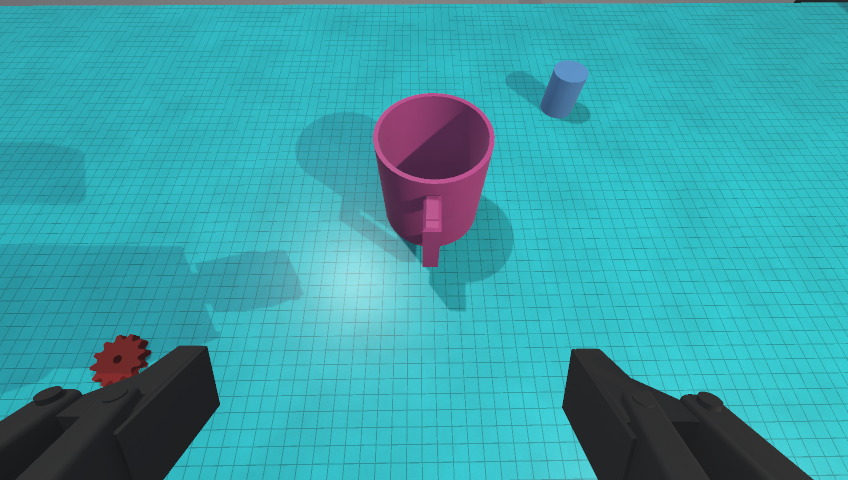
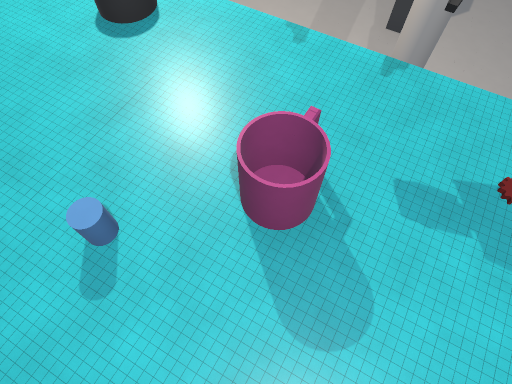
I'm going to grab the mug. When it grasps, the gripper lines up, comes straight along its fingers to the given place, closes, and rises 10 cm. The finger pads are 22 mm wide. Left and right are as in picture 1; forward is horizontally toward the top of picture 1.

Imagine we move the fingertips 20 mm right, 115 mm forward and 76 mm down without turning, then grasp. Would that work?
Yes.

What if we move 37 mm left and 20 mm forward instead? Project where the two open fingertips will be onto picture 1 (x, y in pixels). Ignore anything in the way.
(120, 310) and (442, 313)

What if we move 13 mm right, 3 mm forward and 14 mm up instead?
(236, 360) and (631, 363)

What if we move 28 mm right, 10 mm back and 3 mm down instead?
(306, 414) and (663, 417)

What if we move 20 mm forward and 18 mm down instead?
(256, 322) and (537, 324)

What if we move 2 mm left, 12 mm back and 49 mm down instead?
(265, 418) and (521, 421)

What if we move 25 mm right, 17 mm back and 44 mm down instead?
(325, 433) and (594, 435)
